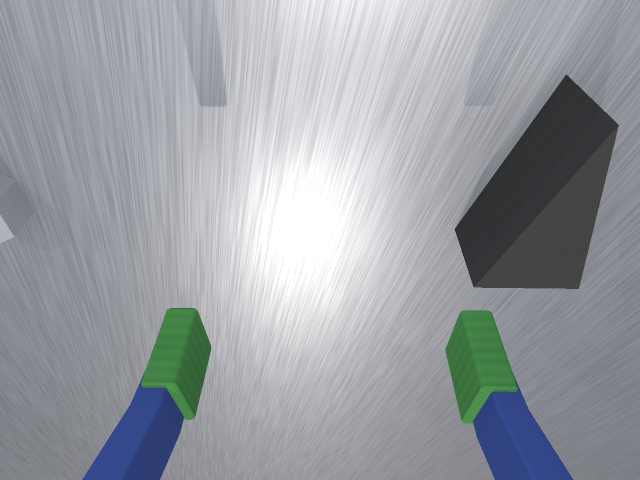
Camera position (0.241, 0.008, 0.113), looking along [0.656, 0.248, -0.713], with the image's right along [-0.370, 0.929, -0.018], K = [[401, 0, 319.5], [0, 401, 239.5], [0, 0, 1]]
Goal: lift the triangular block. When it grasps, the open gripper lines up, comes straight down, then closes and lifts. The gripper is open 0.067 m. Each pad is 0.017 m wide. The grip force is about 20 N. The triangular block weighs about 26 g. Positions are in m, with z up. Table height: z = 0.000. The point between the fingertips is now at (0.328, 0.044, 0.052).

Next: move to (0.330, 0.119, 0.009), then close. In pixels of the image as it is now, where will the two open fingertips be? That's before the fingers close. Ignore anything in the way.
(415, 280) and (584, 281)

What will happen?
The fingers miss it, and close on air.
